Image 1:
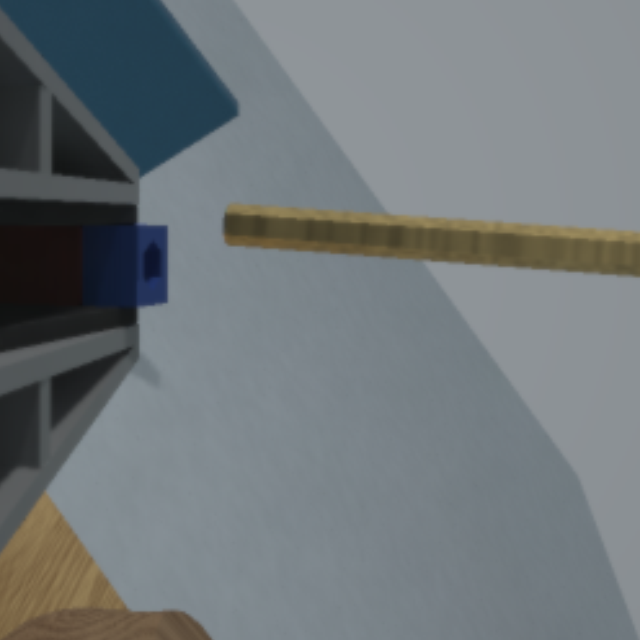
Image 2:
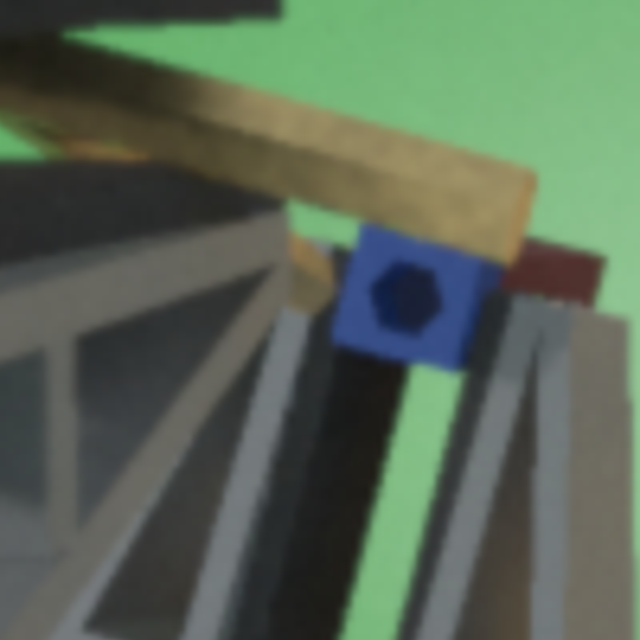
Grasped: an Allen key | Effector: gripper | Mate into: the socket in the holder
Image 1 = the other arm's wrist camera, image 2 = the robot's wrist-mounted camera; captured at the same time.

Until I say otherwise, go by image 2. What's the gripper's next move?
Swing the Allen key's rear end 8° down in the image and 7° away from the camera, pivoting on its tip. Move the Allen key 1.1 mm down in the image and 3.6 mm towards the camera. Then guide it straight in.
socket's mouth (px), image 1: (152, 265)
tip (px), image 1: (226, 224)
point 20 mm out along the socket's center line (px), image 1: (368, 268)
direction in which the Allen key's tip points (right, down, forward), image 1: [-0.97, -0.07, 0.21]
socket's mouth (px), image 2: (406, 298)
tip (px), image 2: (305, 282)
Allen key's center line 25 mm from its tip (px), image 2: (198, 206)
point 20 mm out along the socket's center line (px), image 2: (295, 304)
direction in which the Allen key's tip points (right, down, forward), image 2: [0.15, 0.22, 0.96]
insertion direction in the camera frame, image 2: [0.26, 0.07, 0.96]
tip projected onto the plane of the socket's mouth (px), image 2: (343, 281)
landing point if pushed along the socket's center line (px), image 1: (152, 223)
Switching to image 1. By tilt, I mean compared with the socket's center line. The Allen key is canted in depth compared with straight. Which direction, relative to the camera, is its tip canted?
Toward the camera
